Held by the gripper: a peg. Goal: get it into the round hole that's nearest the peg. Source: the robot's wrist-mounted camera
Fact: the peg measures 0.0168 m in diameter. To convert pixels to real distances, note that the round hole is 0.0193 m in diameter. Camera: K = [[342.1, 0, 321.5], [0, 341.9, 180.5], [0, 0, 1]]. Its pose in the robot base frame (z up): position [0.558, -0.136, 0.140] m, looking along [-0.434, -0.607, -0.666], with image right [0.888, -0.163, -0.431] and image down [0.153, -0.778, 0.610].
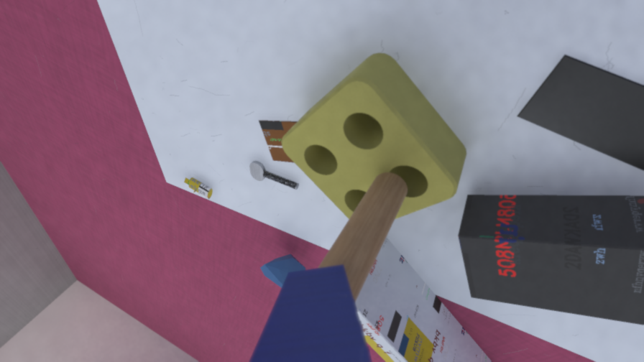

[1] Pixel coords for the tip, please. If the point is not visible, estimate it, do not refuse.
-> (391, 185)
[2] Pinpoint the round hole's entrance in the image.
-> (407, 181)
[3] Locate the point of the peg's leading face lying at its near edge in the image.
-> (395, 175)
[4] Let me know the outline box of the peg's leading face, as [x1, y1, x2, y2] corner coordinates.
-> [378, 173, 404, 196]
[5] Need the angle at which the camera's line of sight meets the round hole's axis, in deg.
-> 41.6
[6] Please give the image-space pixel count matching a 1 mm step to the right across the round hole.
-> 2.2
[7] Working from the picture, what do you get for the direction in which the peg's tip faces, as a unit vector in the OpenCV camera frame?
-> [0.44, -0.52, 0.73]
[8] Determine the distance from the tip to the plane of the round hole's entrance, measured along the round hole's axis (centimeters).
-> 0.11
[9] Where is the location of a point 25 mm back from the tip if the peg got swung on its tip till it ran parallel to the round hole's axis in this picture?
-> (374, 220)
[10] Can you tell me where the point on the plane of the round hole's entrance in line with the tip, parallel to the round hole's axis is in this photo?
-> (391, 184)
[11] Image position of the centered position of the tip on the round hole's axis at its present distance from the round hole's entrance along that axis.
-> (406, 183)
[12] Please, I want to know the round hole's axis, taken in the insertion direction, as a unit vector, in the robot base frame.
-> [0.00, 0.00, -1.00]
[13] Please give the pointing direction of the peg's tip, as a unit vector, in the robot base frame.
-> [-0.01, -0.12, -0.99]
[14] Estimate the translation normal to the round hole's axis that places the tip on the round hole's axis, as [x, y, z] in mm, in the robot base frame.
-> [7.6, 2.9, 0.0]
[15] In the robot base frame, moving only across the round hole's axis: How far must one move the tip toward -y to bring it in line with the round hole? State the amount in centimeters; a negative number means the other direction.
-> -0.29
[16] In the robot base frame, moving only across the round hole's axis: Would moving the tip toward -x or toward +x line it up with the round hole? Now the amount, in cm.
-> 0.76 cm +x
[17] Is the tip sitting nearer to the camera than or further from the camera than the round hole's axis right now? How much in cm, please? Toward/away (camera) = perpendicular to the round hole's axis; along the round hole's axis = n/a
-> 0.53 cm further
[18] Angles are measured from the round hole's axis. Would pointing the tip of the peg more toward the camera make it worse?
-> No
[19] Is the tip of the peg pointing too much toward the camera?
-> No
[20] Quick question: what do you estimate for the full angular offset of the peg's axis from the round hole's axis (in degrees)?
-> 6.7
